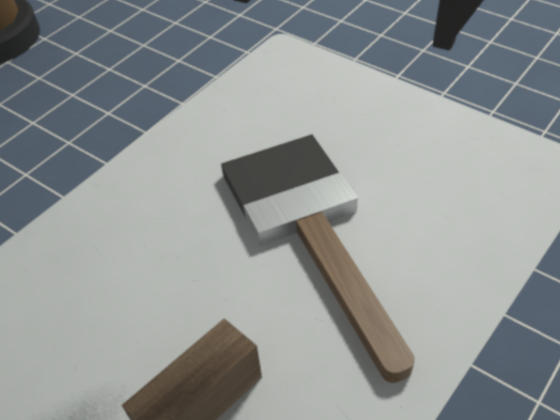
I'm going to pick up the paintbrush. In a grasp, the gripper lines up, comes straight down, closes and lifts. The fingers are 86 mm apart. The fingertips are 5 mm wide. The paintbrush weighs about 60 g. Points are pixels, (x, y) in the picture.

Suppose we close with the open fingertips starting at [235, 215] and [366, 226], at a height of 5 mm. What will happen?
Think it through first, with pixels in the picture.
Way in: clear.
The fingers overlap it by 8 mm from their tips.
Width at the pads: 53 mm
Once gripped, the pads press on it about 25° from head-on.
Weight: about 60 g
Center of mass: [307, 219], 11 mm horizontally from the middle of where it's gripped
The pads can hold that.
Answer: It's held firmly, and lifts cleanly.
